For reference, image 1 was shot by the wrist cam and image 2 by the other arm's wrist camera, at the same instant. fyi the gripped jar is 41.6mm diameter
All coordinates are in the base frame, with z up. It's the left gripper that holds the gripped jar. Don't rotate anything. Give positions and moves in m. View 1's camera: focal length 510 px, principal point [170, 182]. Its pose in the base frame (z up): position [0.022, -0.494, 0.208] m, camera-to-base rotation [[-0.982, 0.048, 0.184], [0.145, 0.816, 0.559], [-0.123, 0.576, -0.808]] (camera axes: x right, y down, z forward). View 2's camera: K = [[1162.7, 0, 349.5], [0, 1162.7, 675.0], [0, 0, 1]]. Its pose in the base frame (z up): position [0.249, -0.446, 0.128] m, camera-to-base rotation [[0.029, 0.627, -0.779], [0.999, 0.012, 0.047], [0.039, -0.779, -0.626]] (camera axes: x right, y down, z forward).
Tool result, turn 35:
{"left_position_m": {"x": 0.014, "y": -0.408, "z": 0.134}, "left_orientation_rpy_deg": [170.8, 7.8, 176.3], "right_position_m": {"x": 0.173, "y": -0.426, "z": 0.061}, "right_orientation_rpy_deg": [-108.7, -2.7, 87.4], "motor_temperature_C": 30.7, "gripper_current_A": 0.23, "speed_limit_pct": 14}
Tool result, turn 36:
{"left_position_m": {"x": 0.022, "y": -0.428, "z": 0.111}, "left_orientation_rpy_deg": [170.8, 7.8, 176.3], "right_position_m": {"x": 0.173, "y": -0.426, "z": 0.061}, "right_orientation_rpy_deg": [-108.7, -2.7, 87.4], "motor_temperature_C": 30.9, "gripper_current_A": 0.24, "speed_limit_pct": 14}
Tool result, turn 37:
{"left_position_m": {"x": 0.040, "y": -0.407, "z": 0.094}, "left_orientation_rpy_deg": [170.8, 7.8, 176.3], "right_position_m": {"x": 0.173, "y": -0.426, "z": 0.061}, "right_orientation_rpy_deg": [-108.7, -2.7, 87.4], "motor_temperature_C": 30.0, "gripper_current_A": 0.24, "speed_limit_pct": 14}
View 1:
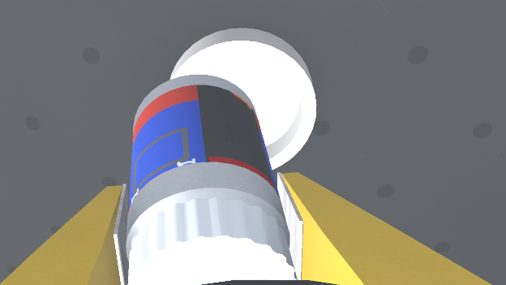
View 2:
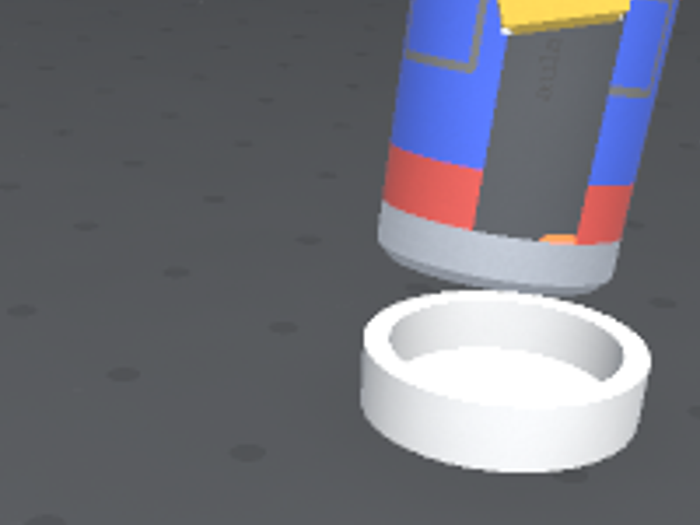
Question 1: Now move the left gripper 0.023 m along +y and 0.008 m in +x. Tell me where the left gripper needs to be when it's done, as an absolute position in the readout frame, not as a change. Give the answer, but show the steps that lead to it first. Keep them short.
Now at {"x": 0.040, "y": -0.407, "z": 0.094}
Move by {"x": 0.008, "y": 0.023, "z": 0.000}
x: 0.040 + 0.008 = 0.048
y: -0.407 + 0.023 = -0.384
z: 0.094 + 0.000 = 0.094
Answer: {"x": 0.048, "y": -0.384, "z": 0.094}
